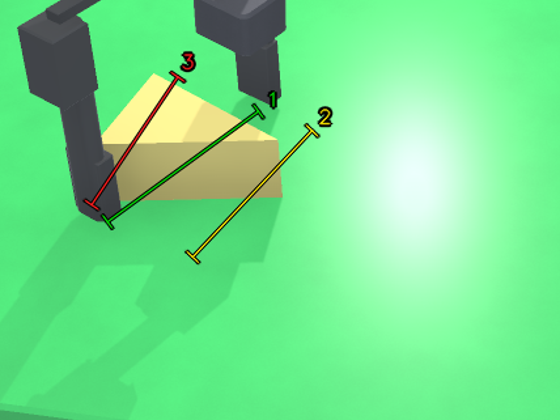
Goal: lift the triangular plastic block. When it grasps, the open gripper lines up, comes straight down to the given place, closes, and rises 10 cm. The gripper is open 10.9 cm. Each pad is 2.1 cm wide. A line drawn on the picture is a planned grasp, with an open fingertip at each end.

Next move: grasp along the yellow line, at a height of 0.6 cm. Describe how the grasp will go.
It's held firmly, and lifts cleanly.
